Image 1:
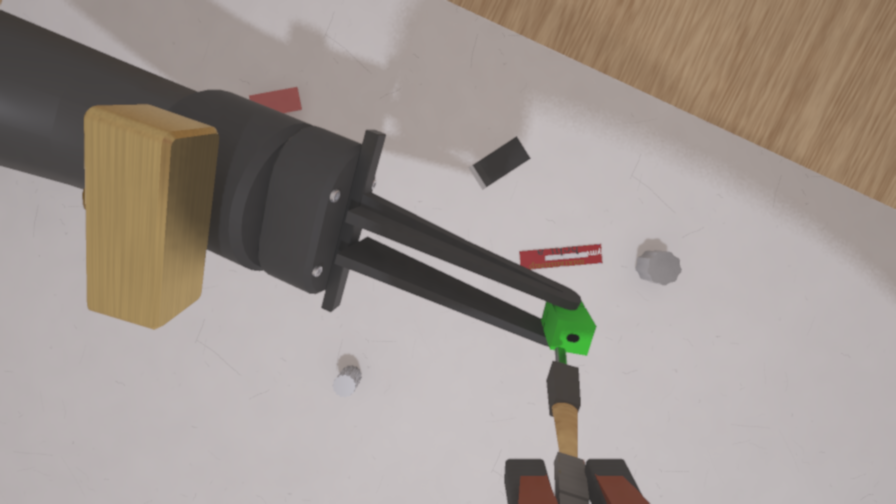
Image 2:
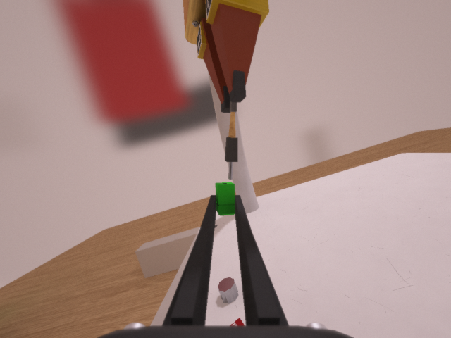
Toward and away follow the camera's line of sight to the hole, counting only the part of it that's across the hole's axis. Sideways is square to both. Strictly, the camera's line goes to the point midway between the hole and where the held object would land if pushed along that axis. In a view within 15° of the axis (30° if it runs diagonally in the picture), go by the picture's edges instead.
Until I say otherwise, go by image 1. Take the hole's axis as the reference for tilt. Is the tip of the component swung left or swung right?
It's swung right.

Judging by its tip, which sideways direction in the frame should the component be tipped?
Left

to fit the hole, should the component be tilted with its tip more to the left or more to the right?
left

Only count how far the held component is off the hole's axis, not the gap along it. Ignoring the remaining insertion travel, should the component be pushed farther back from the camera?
No.

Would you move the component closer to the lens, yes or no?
Yes

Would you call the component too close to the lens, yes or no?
No

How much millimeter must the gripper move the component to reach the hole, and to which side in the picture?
6.0 mm to the right

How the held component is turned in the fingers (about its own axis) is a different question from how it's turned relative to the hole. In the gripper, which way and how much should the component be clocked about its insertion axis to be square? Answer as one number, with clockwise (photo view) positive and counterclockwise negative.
-10°
